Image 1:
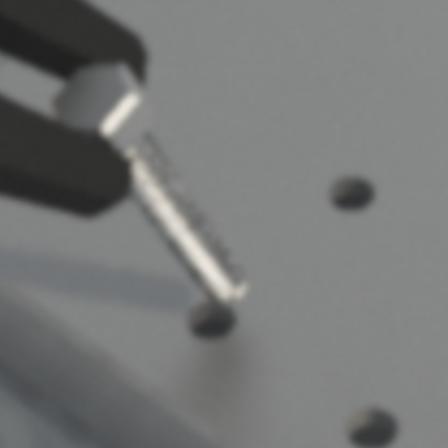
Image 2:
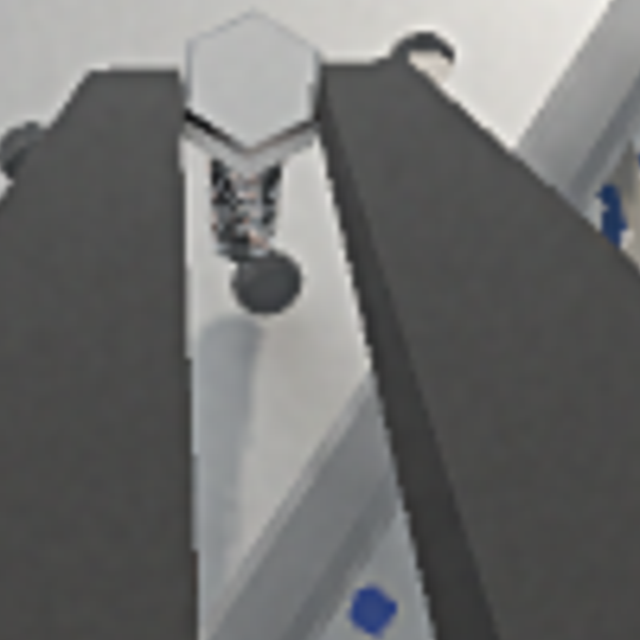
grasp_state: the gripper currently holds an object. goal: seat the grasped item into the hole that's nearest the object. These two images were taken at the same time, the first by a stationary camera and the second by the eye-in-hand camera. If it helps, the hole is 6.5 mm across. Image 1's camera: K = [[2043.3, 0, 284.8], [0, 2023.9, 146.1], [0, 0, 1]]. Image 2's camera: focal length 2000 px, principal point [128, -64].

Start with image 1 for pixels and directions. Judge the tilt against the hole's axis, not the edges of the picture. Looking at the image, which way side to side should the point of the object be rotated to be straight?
Left
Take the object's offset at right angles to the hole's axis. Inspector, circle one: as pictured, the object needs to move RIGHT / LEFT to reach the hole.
Left
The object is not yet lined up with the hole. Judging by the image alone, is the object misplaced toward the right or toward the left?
Toward the right
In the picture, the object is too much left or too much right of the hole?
Too much right
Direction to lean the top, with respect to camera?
Away from the camera.
